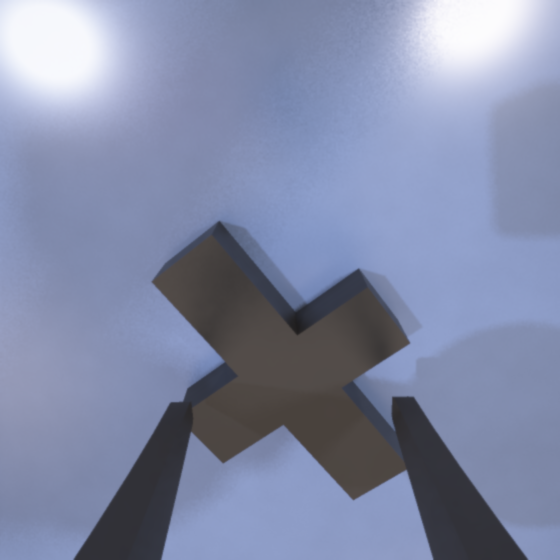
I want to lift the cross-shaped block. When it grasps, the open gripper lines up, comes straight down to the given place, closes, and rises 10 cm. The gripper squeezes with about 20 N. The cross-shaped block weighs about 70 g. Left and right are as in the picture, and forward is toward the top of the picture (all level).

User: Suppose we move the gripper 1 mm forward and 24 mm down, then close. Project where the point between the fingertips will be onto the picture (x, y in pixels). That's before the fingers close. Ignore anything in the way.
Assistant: (291, 365)

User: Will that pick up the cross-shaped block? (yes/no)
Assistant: yes
